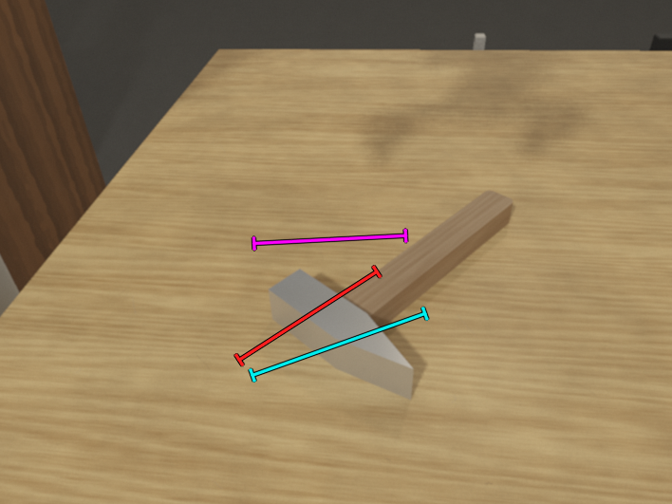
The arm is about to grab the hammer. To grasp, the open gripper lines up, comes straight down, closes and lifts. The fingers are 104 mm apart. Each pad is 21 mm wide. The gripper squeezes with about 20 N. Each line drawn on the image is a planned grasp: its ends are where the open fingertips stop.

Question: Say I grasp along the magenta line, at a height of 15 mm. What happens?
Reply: A finger hits the hammer on the way in.
